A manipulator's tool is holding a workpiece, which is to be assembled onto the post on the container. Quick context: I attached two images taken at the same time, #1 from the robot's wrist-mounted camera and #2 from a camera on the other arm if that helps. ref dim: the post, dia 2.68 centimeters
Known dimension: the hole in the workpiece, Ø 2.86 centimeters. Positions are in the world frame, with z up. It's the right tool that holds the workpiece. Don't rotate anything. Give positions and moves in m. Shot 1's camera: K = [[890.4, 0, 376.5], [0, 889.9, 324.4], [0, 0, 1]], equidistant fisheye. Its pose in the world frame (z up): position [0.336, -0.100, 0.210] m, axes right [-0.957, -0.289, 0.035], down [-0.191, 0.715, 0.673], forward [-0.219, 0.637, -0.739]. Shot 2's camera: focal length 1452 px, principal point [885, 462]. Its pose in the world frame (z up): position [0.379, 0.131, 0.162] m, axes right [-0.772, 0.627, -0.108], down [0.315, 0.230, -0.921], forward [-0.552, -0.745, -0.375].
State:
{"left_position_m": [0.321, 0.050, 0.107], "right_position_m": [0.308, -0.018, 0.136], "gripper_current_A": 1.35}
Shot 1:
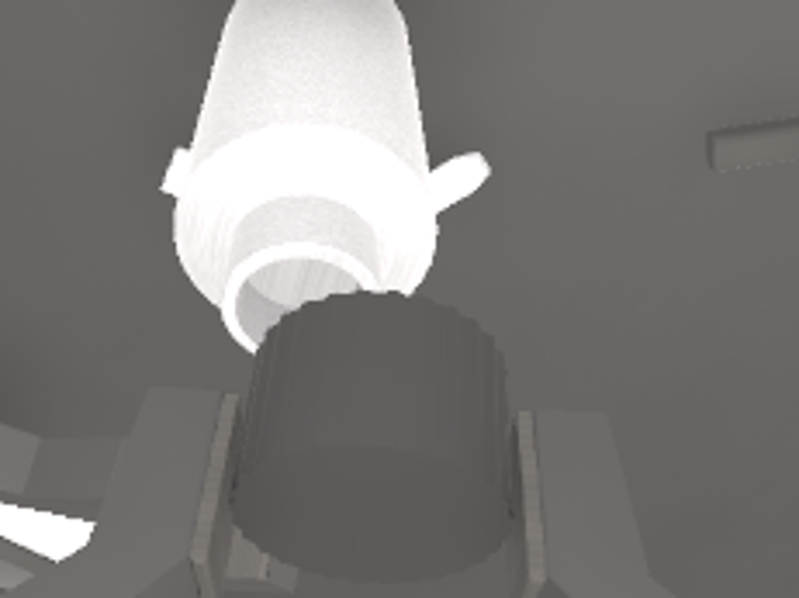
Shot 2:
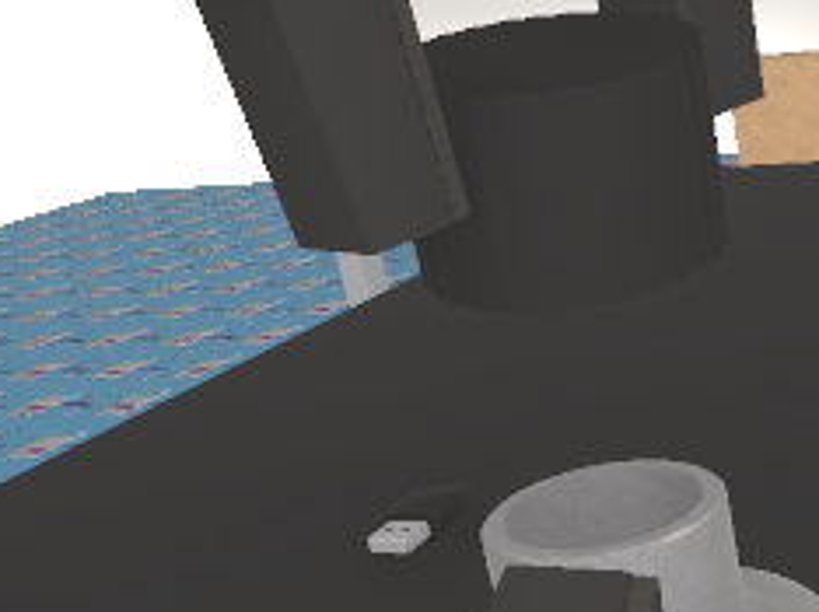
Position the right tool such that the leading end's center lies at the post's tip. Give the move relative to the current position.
[0.009, 0.013, -0.025]
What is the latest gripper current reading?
1.35 A
